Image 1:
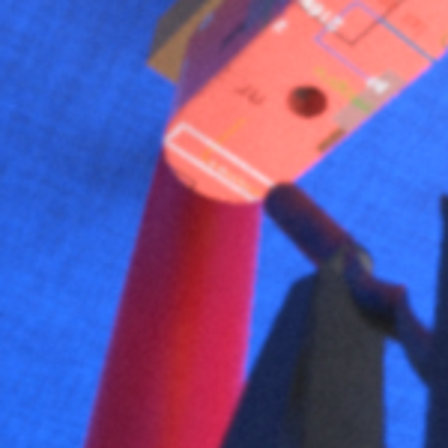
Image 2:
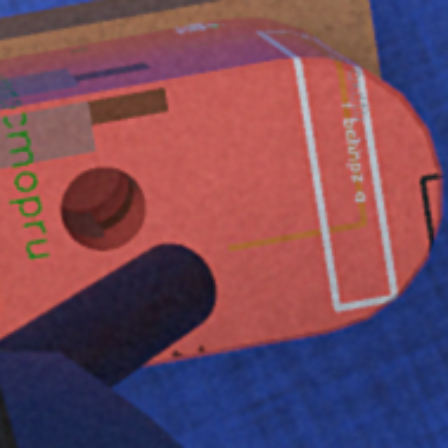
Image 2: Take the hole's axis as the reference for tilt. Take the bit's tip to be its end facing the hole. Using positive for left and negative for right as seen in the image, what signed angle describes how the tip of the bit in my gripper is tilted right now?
-32°
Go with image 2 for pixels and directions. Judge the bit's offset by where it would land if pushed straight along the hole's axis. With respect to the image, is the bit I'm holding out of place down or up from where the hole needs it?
down
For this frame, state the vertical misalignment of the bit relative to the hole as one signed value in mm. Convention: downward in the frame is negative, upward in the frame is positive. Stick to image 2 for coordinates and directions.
-0.7 mm
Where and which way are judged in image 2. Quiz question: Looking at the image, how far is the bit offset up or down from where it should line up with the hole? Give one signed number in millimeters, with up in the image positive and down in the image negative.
-0.7 mm
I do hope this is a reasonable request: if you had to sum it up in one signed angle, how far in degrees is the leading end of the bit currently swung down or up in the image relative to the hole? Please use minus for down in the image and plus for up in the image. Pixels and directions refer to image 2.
+3°
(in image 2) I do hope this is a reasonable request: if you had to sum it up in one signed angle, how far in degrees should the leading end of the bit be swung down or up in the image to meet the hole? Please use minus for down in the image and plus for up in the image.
-3°
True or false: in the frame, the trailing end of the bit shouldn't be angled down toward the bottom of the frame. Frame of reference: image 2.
True
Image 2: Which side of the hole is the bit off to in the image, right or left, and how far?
Right, 2.4 mm
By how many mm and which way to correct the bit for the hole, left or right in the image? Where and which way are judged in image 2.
2.4 mm left
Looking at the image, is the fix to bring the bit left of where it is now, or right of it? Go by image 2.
The fix is to bring it left.
